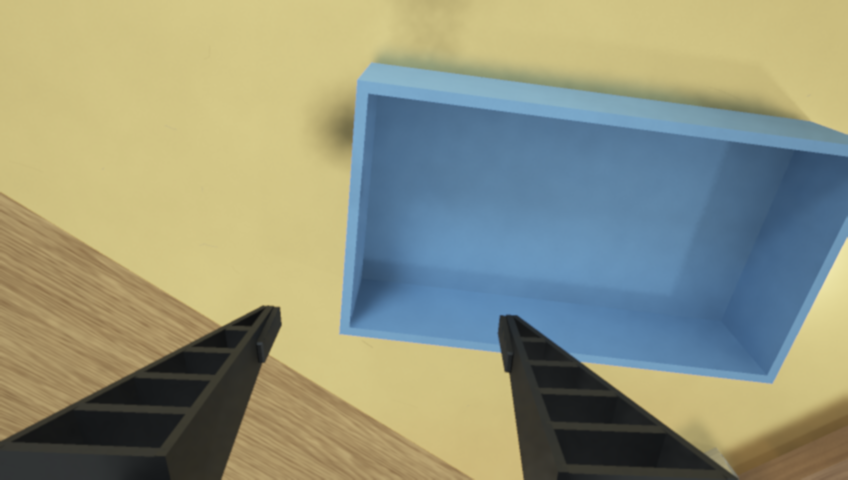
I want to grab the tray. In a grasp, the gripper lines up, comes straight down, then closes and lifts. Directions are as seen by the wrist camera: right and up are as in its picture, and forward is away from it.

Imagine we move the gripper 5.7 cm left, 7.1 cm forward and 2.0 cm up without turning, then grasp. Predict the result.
A finger hits the tray on the way in.

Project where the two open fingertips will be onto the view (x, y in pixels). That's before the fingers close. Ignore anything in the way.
[196, 247] and [348, 253]
